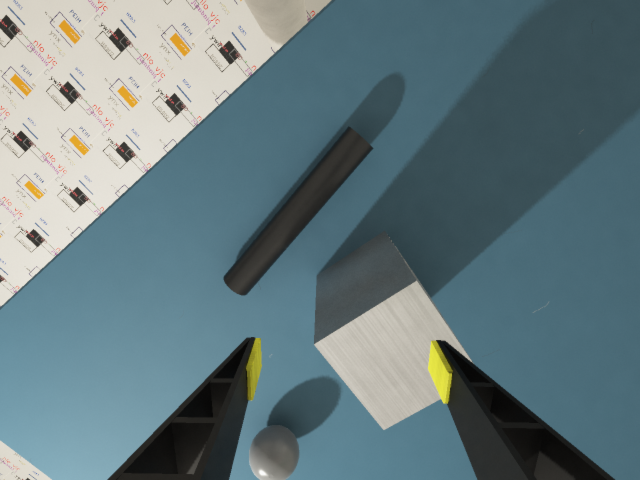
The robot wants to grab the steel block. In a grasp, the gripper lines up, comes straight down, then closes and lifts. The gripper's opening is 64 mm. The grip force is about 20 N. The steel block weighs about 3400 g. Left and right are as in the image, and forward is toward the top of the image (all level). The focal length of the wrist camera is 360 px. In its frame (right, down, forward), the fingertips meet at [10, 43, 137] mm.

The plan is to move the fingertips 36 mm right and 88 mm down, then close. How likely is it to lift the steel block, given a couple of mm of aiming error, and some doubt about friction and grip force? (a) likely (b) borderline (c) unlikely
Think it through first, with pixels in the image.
Open fingertips: [342, 269] and [446, 270]
Their height above the table: 59 mm
Way in: clear.
The fingers overlap it by 38 mm from their tips.
They meet a corner or a slope.
That's too steep for friction to hold.
Answer: c

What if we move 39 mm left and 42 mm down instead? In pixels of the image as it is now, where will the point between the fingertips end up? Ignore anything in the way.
[260, 303]

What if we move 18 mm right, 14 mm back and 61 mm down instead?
[371, 311]
